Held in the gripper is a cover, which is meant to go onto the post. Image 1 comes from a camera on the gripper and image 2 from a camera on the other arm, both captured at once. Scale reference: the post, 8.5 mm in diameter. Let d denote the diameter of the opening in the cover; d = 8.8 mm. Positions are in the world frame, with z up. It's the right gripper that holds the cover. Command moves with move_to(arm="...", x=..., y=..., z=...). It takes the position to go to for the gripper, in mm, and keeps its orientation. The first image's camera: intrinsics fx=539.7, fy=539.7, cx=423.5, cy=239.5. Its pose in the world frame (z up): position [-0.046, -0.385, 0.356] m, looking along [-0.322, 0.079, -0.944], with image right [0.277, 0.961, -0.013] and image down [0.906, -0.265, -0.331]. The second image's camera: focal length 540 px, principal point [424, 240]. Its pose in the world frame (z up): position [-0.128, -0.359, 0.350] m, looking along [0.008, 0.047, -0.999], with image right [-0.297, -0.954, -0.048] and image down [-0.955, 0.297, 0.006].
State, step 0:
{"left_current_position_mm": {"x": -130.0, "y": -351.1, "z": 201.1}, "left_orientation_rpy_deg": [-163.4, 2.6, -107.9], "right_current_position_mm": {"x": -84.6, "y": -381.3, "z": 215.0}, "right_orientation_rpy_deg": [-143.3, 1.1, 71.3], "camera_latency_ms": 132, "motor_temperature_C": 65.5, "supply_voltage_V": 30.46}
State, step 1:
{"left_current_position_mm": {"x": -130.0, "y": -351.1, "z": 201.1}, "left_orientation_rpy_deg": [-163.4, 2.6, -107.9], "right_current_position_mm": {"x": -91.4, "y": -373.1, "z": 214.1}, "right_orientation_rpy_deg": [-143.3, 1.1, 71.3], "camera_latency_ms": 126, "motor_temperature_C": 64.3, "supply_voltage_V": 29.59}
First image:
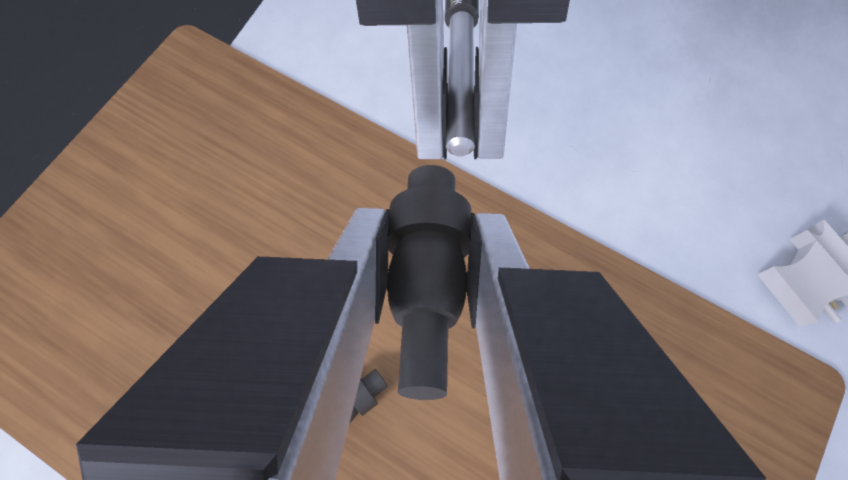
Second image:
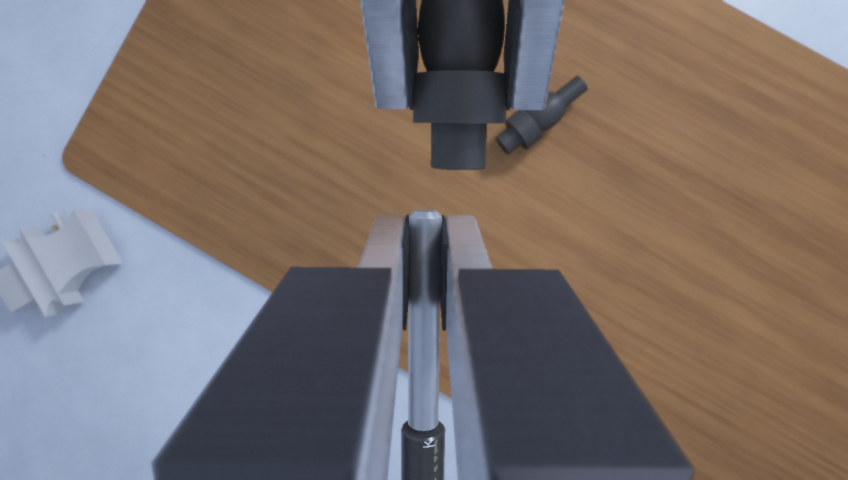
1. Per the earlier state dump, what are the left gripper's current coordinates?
{"x": -130.0, "y": -351.1, "z": 201.1}
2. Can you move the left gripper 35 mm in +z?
move_to(arm="left", x=-130.0, y=-351.1, z=236.1)
